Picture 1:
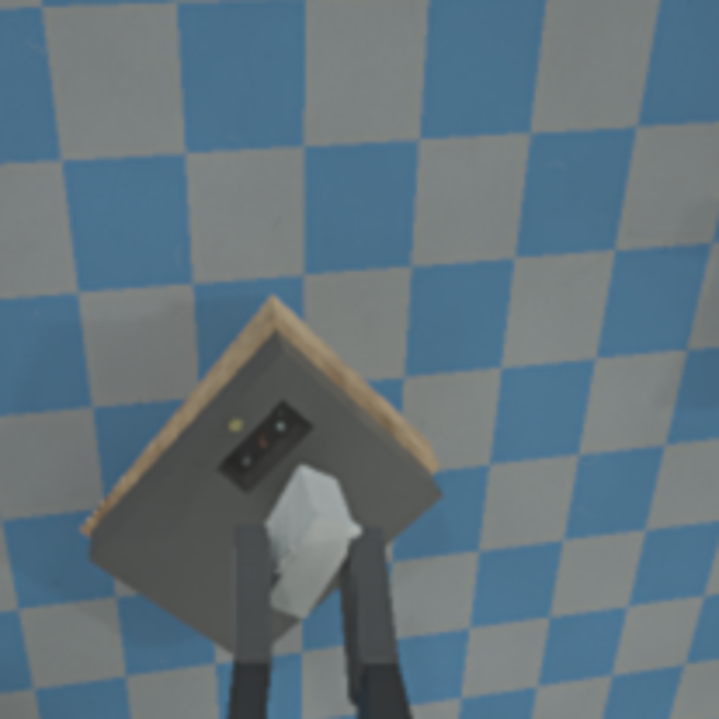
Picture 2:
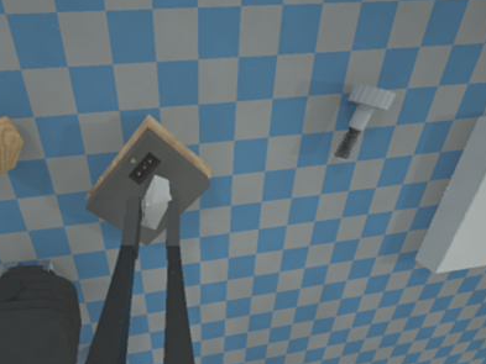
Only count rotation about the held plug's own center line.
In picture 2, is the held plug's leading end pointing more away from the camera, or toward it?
Away
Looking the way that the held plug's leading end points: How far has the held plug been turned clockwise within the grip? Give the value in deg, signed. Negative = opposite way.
24.3
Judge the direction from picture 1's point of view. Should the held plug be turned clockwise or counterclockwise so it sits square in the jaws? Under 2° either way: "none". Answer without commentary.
Counterclockwise
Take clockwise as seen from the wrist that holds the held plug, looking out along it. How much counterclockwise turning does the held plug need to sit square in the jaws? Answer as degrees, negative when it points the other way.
24.3
